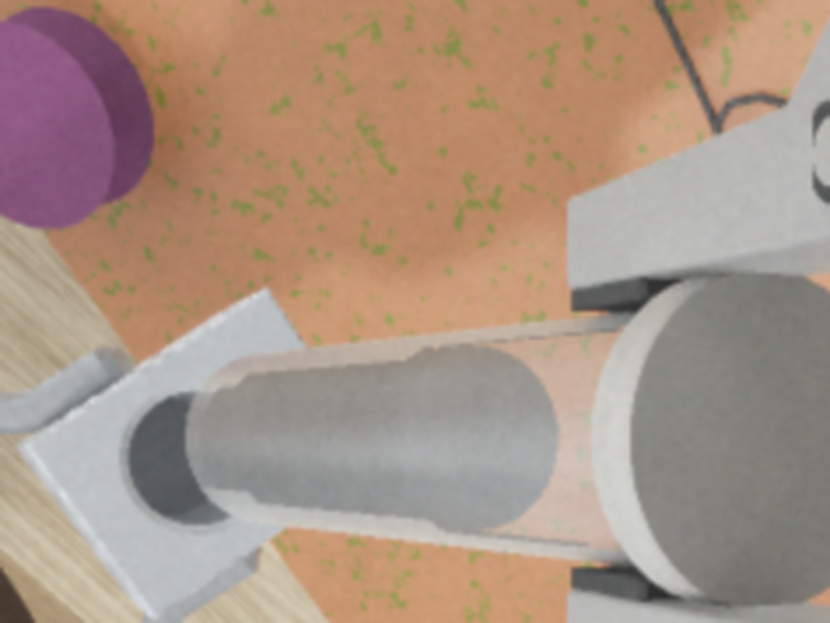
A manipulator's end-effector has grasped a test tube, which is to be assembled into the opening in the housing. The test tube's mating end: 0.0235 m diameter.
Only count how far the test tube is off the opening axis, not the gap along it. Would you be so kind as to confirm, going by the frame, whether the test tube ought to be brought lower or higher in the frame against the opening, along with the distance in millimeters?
Lower, 3.2 mm
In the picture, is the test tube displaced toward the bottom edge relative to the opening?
No
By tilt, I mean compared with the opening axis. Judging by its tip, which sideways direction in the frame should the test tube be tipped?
Right
